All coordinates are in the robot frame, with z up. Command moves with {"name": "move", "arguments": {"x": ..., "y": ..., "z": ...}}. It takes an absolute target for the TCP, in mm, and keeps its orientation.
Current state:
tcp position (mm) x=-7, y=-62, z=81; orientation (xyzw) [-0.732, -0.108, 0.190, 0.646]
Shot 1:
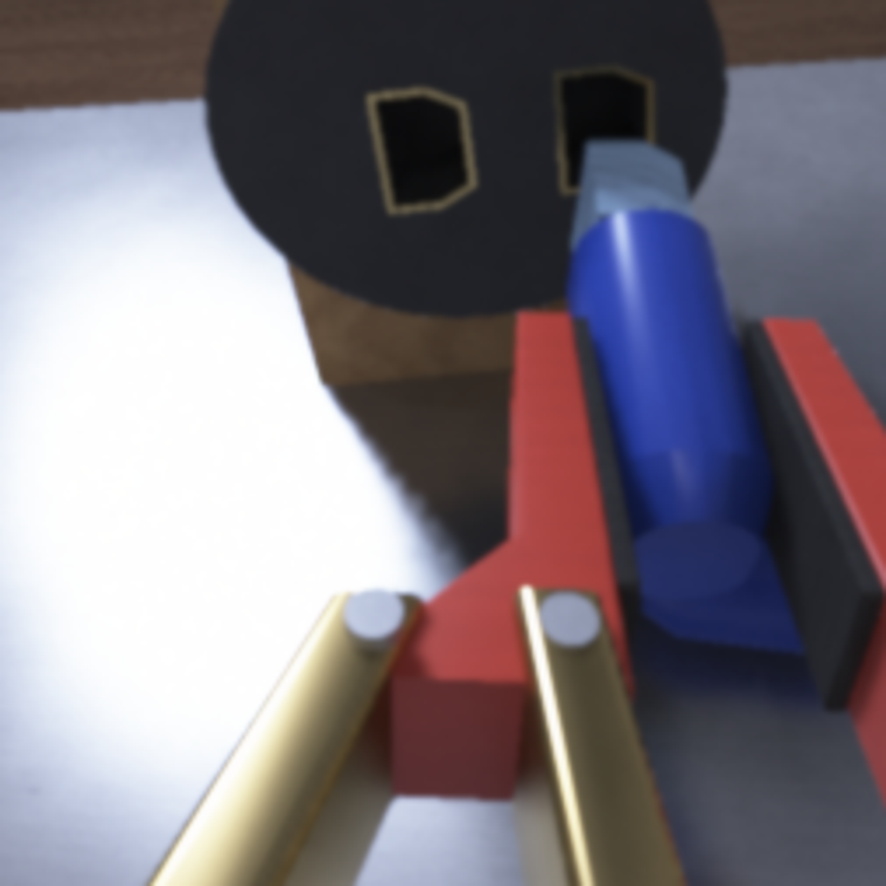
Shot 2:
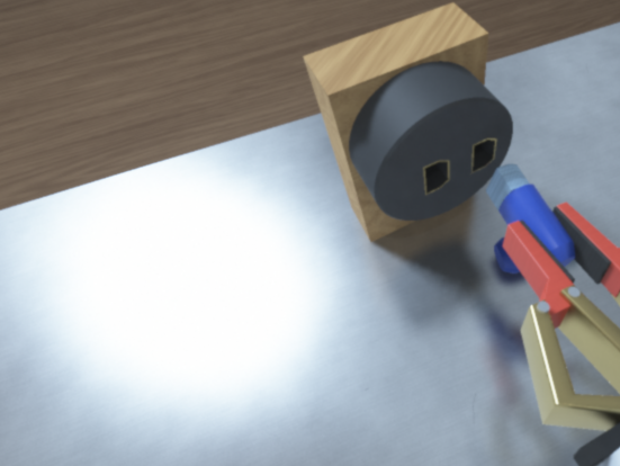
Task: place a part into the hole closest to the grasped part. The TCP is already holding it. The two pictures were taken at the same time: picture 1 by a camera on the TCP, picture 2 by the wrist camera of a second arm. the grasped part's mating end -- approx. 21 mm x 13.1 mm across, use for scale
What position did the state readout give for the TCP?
x=-7, y=-62, z=81
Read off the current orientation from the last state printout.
[-0.732, -0.108, 0.190, 0.646]
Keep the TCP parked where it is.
{"name": "move", "arguments": {"x": -7, "y": -62, "z": 81}}
